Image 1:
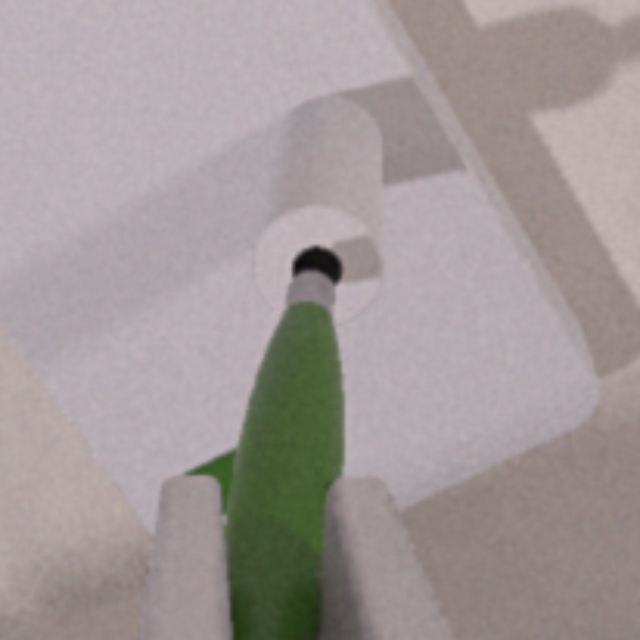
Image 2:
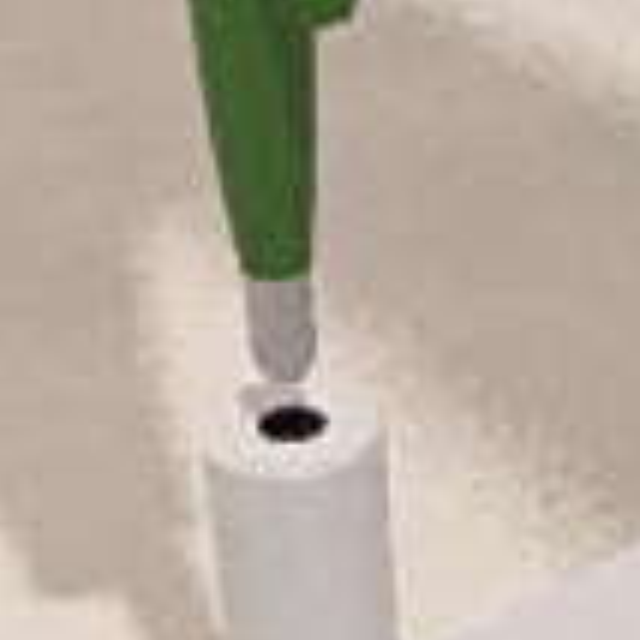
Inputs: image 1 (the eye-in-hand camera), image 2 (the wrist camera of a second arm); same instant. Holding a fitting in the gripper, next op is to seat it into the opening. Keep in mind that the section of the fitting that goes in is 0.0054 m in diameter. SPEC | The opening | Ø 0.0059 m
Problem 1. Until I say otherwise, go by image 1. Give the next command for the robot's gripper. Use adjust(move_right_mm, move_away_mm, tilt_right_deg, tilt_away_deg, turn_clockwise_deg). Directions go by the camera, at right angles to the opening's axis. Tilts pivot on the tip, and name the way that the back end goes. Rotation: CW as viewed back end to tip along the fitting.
adjust(0.4, 0.1, 1, 0, 0)
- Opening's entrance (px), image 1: (317, 269)
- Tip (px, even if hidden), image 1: (311, 287)
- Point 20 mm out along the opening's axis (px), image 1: (309, 347)
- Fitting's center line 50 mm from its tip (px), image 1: (279, 541)
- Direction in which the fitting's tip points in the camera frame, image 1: [0.12, -0.34, 0.93]
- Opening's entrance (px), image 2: (291, 424)
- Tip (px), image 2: (285, 372)
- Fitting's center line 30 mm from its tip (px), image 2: (253, 25)
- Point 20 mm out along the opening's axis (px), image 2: (271, 206)
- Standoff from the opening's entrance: 5.2 mm
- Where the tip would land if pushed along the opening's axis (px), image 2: (291, 426)
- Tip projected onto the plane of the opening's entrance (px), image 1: (313, 268)
